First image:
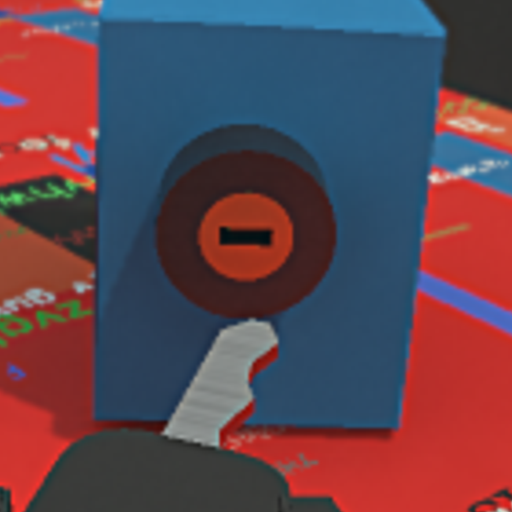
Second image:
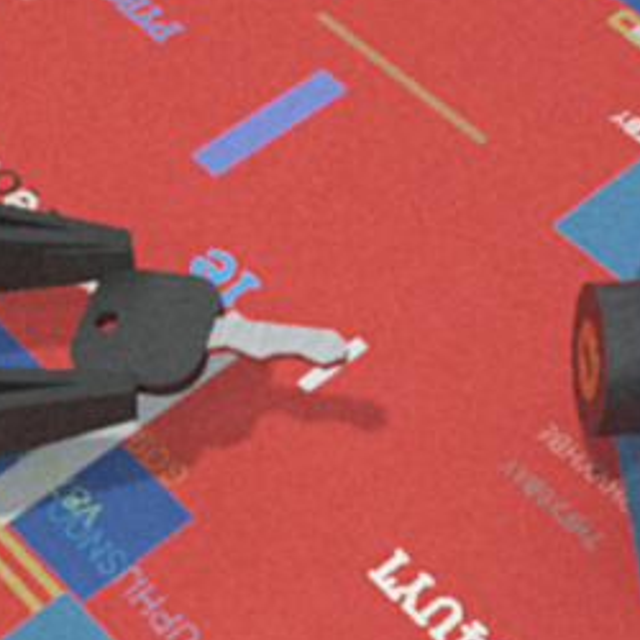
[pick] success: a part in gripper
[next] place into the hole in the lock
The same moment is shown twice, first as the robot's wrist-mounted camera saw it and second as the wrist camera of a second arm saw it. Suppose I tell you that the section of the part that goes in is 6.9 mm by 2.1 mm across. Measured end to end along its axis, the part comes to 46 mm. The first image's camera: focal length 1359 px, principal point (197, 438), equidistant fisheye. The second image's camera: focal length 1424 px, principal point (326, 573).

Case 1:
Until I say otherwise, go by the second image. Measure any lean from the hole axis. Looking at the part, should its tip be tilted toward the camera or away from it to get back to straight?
away
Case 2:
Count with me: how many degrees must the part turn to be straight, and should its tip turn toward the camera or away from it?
19 degrees, away from the camera.
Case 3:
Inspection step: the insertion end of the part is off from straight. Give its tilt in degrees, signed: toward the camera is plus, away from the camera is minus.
19°
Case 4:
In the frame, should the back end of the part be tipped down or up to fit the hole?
down
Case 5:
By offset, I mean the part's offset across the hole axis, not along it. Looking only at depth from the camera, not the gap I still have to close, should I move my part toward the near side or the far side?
Toward the far side.
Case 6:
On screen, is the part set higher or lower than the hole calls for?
higher
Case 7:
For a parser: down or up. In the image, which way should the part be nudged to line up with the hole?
down
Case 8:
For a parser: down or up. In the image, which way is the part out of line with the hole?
up
